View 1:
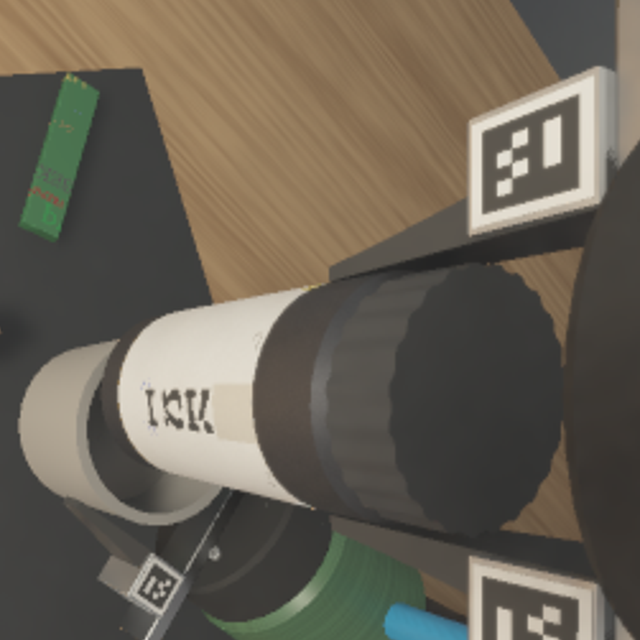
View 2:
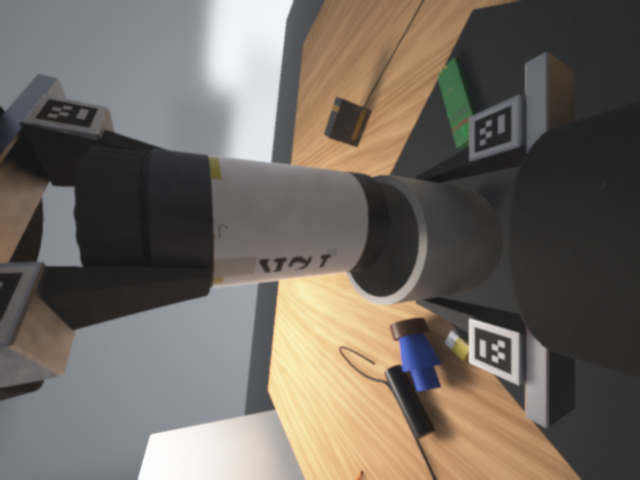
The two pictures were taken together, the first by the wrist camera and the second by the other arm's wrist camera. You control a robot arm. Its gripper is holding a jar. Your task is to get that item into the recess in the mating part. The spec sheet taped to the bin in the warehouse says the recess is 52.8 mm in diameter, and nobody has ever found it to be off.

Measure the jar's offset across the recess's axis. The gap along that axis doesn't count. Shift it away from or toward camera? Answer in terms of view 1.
Away
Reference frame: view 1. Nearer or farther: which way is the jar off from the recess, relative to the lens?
Nearer
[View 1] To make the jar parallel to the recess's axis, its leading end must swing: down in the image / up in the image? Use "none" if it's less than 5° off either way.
none
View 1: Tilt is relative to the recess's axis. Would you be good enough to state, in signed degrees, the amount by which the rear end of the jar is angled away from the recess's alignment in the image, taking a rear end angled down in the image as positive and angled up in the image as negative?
+2°
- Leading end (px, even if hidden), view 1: (166, 392)
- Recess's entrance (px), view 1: (163, 429)
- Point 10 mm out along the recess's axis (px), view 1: (181, 430)
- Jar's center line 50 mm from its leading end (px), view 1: (284, 395)
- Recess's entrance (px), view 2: (373, 240)
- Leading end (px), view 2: (358, 222)
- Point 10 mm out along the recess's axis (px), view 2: (355, 240)
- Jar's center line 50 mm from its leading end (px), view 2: (255, 222)
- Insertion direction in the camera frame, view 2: [0.89, 0.00, 0.45]
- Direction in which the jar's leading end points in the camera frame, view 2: [0.89, -0.03, 0.46]
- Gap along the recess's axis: 3.3 mm
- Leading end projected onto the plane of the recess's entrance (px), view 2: (363, 222)
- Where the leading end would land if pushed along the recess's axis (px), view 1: (161, 393)
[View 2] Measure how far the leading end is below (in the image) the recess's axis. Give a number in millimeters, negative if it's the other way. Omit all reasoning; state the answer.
-8.1
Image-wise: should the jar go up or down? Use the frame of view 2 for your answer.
Down
